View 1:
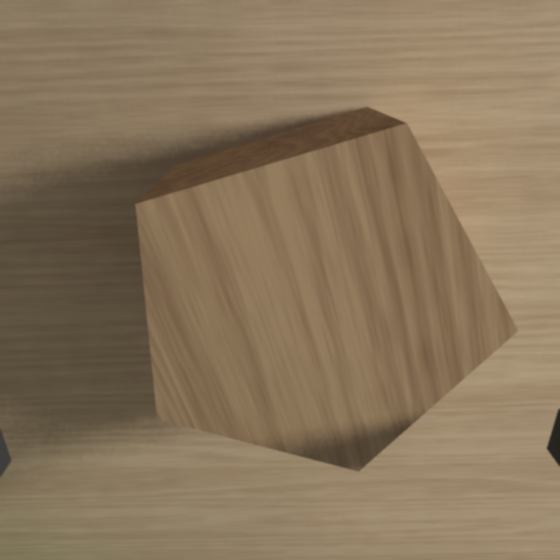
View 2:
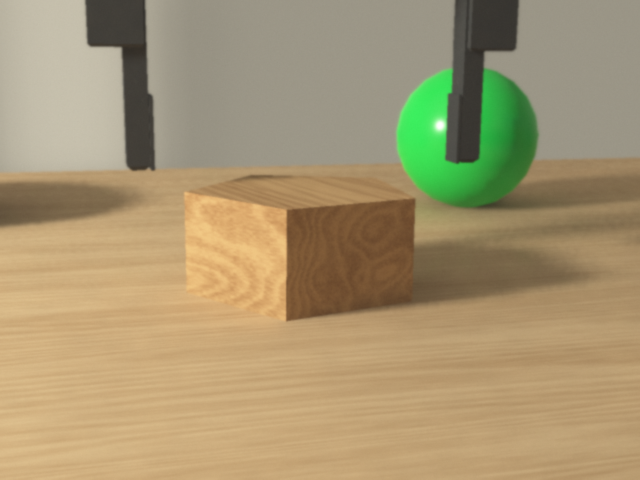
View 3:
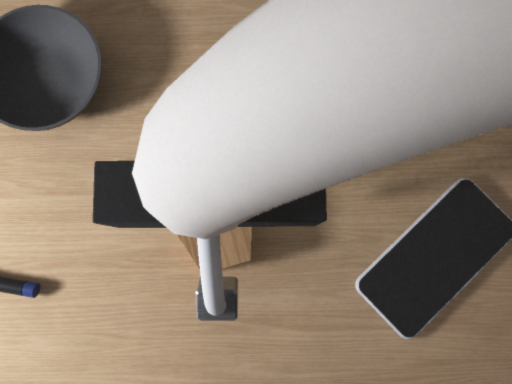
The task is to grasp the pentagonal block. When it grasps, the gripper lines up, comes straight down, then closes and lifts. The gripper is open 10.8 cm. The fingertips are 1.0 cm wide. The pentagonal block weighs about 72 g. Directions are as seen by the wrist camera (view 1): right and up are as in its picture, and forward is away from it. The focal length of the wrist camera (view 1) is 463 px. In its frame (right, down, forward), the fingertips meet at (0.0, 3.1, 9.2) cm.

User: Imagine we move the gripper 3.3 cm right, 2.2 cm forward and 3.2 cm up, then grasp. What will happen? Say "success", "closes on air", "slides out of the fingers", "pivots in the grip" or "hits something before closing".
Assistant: hits something before closing
